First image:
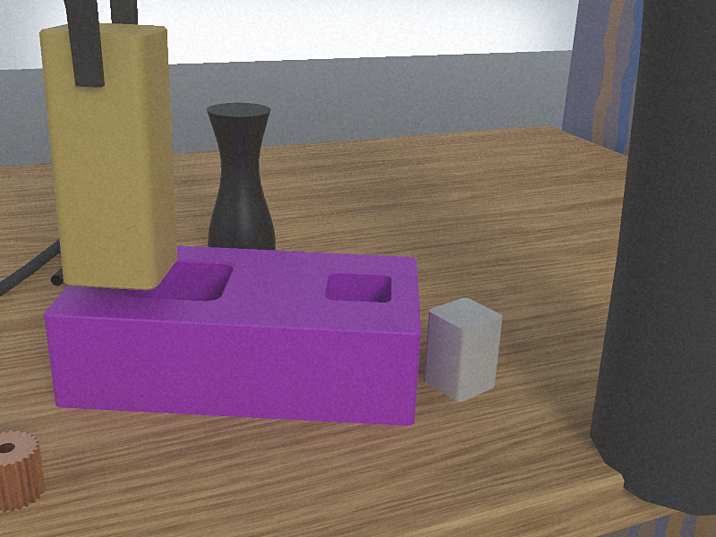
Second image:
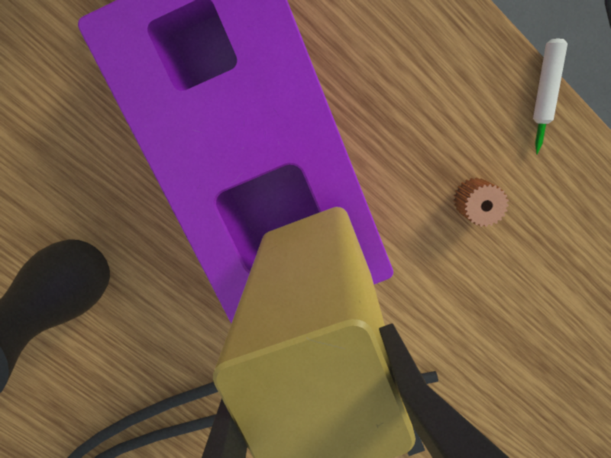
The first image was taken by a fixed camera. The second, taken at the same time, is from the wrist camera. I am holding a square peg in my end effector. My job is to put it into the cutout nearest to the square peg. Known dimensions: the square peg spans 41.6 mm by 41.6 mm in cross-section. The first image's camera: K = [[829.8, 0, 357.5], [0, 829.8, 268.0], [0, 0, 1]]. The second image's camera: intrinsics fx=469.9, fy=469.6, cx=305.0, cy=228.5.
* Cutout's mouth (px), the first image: (180, 278)
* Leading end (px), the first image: (122, 271)
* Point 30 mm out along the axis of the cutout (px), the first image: (177, 218)
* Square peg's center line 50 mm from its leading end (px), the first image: (115, 164)
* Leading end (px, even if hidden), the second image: (317, 259)
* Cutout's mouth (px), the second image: (273, 221)
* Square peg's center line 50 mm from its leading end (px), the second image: (316, 308)
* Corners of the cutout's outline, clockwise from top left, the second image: (211, 197), (297, 160), (333, 244), (250, 277)
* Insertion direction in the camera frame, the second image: [-0.01, -0.28, 0.96]
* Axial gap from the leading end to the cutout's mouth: 7.8 mm
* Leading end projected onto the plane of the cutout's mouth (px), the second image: (316, 253)
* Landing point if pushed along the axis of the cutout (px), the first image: (124, 287)
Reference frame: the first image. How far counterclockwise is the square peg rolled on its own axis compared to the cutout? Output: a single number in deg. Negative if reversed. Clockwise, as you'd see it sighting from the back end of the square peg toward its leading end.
-1
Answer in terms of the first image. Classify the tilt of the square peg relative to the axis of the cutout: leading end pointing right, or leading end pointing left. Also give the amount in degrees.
Left, 1°
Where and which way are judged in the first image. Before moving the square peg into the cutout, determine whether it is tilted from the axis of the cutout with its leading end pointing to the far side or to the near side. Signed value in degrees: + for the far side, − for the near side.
-2
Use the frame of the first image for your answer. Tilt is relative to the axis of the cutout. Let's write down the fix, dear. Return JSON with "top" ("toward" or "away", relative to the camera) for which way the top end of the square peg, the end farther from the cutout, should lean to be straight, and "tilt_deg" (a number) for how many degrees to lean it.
{"top": "toward", "tilt_deg": 2}
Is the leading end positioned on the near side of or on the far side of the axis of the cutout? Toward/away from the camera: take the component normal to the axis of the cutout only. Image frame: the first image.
Near side
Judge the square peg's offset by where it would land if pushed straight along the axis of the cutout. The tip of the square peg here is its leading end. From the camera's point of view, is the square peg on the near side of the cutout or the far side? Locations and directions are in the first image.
The near side.
